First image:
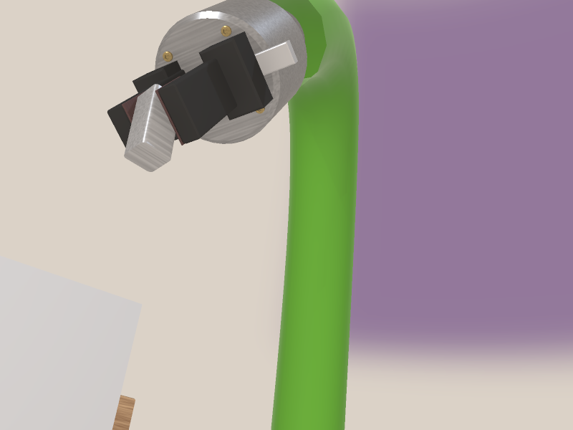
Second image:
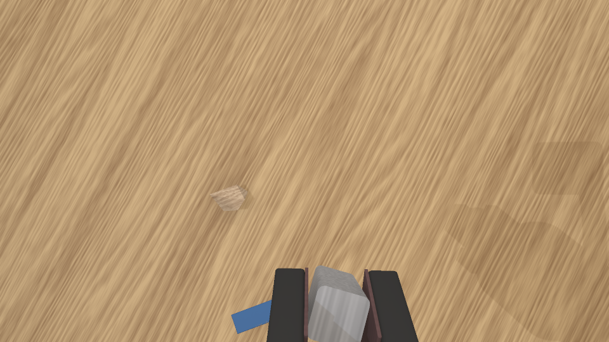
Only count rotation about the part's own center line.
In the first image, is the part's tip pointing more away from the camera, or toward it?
toward
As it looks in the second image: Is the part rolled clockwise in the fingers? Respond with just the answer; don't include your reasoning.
yes
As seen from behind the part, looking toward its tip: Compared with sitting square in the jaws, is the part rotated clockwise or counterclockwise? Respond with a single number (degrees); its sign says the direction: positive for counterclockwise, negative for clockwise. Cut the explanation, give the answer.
-14
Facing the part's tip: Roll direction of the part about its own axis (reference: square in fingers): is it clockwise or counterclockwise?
counterclockwise
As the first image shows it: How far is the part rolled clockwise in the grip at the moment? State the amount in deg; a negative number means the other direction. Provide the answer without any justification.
-14
